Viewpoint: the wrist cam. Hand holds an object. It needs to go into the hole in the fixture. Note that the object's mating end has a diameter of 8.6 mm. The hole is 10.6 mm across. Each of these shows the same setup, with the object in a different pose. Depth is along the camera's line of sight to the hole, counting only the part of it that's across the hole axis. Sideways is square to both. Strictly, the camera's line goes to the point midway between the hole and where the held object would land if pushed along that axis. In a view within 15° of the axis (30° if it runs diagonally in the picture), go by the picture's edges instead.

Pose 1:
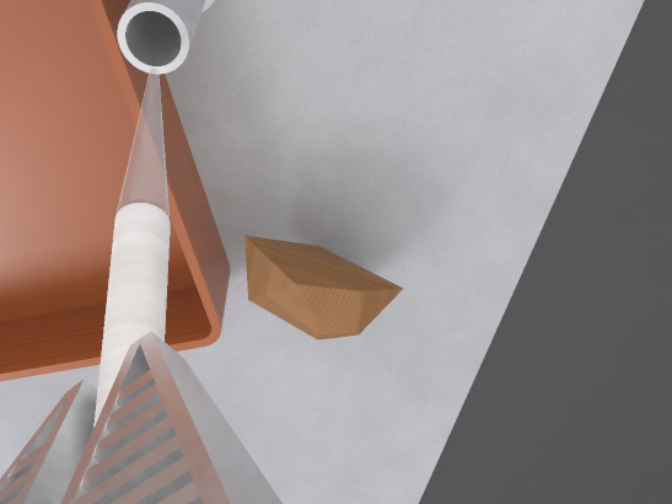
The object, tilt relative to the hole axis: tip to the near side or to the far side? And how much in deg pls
11 degrees to the near side
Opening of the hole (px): (153, 39)
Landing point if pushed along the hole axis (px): (158, 61)
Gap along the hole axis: 5 mm

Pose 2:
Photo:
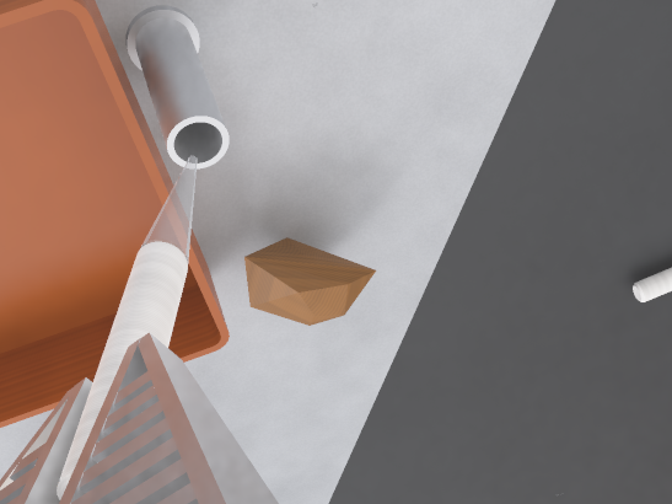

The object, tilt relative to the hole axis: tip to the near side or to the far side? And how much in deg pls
16 degrees to the far side
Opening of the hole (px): (198, 143)
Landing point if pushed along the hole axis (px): (184, 133)
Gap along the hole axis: 9 mm

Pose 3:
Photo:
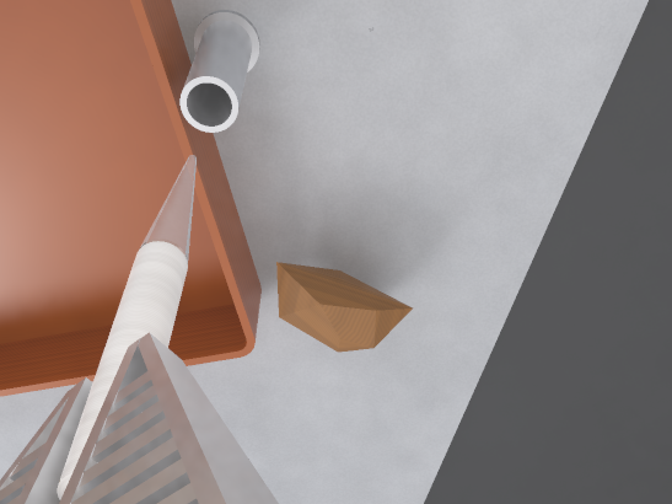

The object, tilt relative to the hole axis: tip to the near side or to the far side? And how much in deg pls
0 degrees
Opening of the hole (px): (209, 105)
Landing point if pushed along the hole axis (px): (209, 101)
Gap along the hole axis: 30 mm

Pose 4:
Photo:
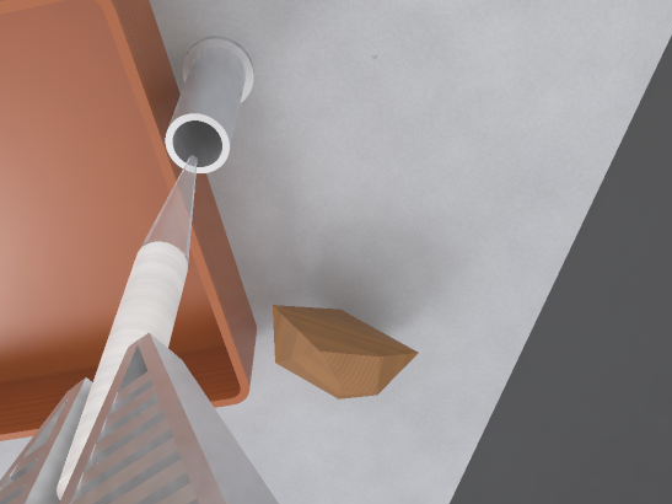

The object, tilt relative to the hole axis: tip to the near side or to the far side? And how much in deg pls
0 degrees
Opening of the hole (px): (197, 144)
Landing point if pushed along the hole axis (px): (197, 144)
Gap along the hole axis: 7 mm

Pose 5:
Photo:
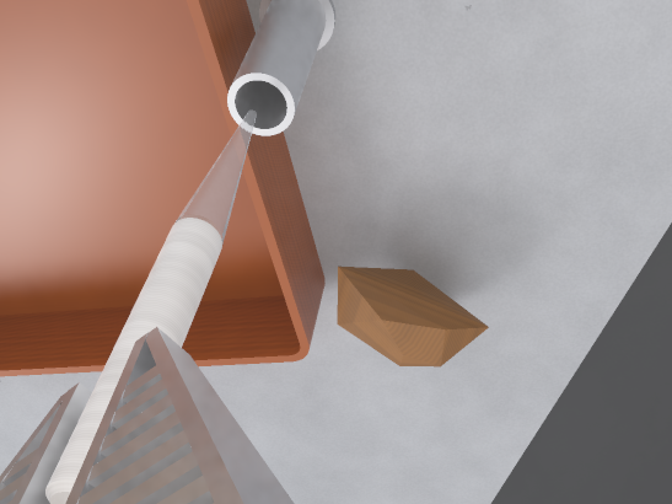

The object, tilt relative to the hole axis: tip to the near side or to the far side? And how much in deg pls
1 degree to the near side
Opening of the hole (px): (260, 105)
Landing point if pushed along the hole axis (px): (254, 107)
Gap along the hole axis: 2 mm

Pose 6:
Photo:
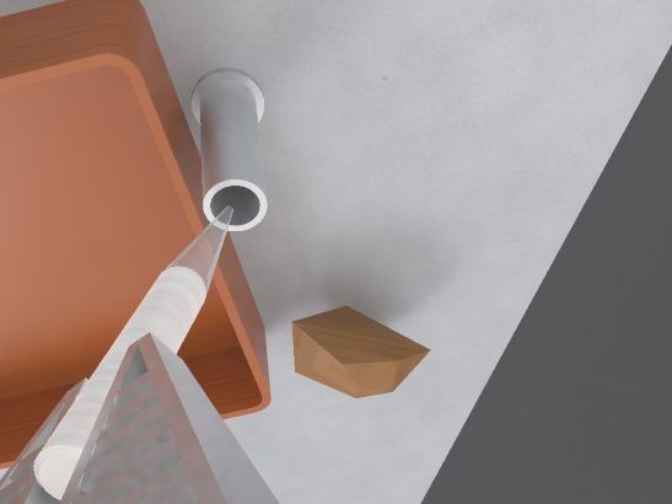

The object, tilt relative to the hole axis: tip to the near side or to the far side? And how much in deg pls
18 degrees to the far side
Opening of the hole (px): (235, 206)
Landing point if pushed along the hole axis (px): (229, 208)
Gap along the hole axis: 0 mm

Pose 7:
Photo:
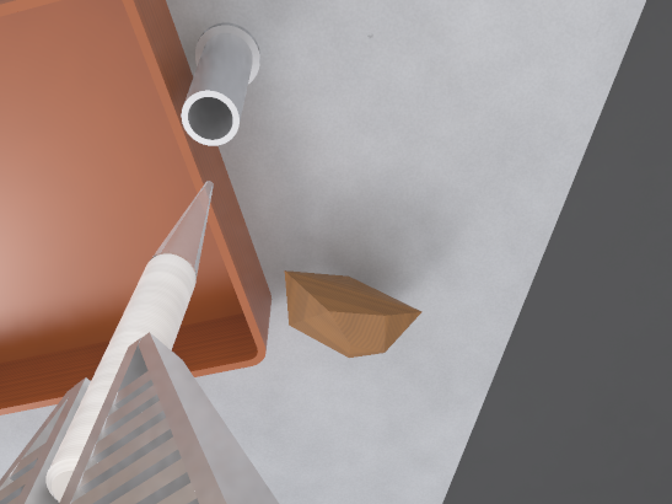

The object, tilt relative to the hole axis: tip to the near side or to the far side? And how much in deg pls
3 degrees to the far side
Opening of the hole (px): (210, 118)
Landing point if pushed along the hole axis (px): (224, 125)
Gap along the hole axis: 30 mm

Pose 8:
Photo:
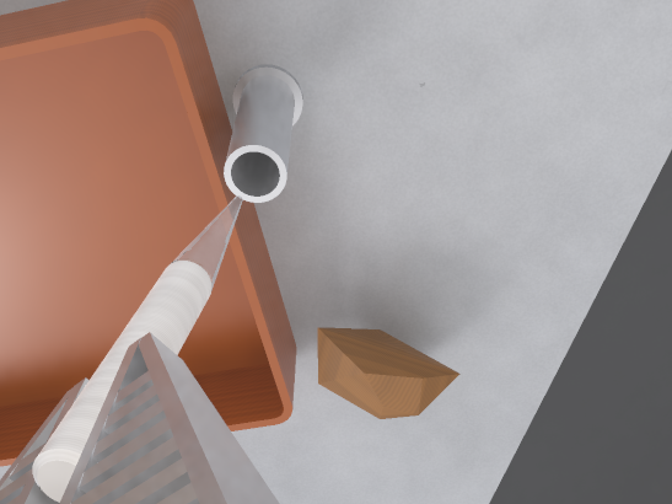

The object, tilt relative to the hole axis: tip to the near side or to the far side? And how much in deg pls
5 degrees to the far side
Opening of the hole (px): (255, 174)
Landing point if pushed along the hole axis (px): (241, 183)
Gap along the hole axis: 7 mm
